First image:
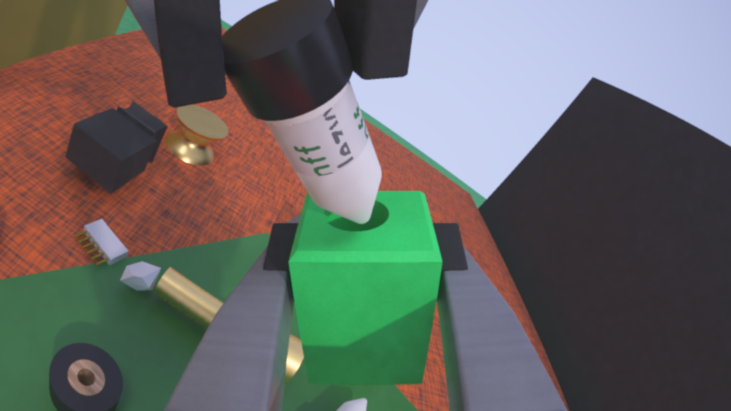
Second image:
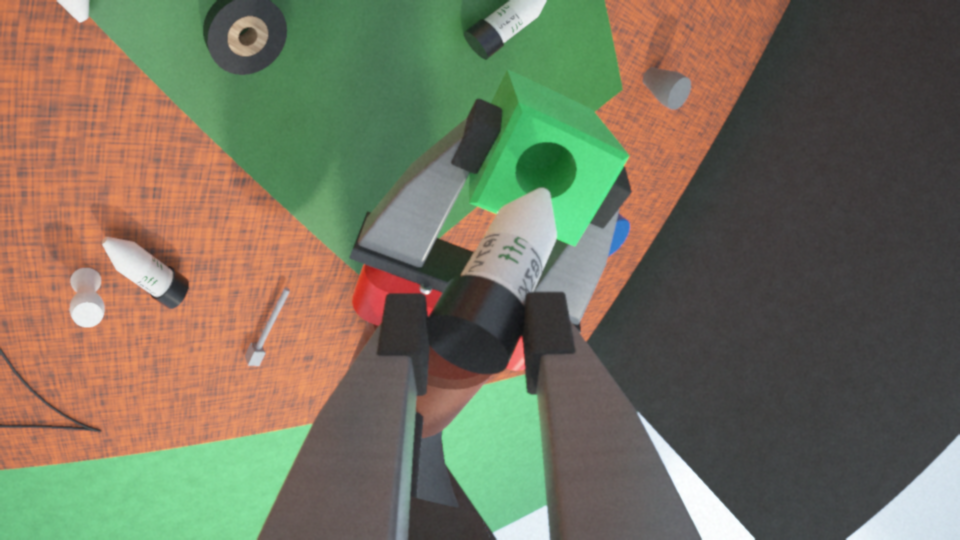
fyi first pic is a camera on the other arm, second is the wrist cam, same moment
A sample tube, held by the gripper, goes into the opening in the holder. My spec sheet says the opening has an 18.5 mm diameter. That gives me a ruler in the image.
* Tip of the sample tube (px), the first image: (362, 216)
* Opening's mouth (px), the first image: (356, 213)
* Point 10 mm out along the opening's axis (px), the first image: (355, 181)
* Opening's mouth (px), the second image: (546, 171)
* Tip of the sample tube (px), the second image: (543, 193)
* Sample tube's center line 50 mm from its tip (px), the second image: (478, 320)
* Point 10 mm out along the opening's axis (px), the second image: (550, 184)
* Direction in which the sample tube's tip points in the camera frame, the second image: [0.38, -0.69, 0.62]
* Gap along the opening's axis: 2.6 mm
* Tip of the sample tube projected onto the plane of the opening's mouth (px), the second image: (542, 190)
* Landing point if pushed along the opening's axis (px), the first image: (362, 224)
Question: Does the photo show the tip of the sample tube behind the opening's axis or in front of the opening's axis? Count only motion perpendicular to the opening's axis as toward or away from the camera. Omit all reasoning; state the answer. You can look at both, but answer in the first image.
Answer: In front
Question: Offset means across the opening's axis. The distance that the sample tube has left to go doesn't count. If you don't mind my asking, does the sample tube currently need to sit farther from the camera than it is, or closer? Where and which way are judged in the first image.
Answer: farther
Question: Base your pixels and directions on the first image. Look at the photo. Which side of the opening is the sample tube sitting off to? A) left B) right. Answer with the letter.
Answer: B
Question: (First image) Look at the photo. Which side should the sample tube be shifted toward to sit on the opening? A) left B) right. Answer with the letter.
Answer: A
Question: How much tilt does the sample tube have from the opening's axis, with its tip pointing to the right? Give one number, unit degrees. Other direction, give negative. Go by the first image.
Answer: 15
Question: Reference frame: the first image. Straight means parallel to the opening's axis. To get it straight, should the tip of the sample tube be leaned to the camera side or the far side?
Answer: Lean it 24° to the camera side.
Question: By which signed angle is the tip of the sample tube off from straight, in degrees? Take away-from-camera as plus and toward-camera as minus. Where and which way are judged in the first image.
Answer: +24°
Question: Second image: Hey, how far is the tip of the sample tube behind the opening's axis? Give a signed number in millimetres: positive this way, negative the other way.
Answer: 5.6
